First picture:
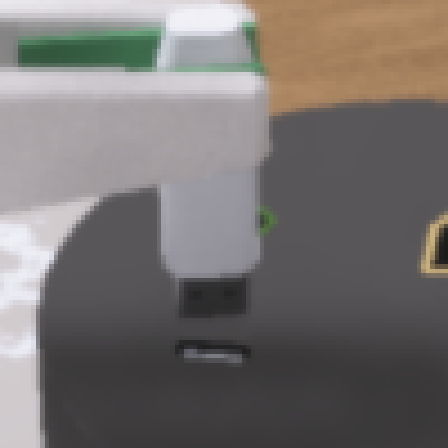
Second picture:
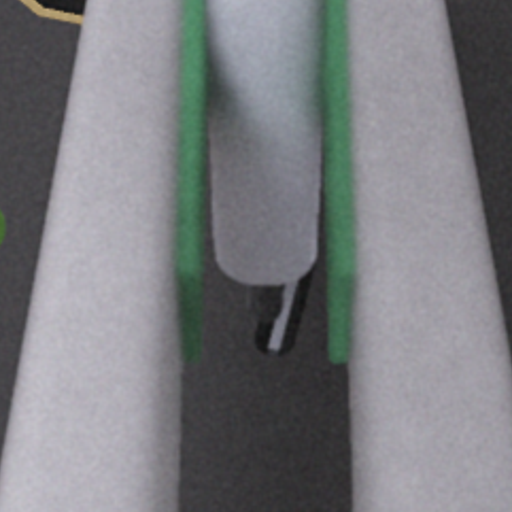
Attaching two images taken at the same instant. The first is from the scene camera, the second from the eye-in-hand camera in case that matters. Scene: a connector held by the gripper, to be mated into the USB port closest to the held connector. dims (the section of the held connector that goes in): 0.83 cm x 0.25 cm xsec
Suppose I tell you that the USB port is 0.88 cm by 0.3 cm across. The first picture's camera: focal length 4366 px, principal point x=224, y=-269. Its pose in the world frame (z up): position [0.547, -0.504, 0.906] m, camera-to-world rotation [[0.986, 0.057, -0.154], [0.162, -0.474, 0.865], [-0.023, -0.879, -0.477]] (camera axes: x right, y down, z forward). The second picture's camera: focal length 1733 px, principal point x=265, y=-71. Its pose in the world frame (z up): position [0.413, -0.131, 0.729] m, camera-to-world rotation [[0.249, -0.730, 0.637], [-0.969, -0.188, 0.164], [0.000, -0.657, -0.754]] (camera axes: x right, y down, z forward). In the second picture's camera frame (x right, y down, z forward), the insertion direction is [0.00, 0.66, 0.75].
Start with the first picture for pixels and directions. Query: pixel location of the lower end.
x=212, y=311
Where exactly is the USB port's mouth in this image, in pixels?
x=212, y=350
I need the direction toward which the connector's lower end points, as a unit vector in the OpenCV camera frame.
[0.02, 0.88, 0.48]
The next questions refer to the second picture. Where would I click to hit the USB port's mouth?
x=284, y=303
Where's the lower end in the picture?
x=265, y=272
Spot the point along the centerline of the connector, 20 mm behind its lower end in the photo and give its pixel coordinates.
x=265, y=112
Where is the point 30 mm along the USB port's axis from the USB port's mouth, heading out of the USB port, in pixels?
x=288, y=60
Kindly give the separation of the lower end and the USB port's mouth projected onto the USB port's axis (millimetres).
4 mm
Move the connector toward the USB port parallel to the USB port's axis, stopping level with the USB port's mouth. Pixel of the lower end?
x=265, y=301
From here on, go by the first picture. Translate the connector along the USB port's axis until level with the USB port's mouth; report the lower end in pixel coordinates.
x=213, y=342
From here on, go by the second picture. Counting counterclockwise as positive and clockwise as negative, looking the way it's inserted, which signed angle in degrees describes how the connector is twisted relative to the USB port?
14°
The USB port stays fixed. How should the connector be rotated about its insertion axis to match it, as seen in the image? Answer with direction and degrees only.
clockwise 14 degrees
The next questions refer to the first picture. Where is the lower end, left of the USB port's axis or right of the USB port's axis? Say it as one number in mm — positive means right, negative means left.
0
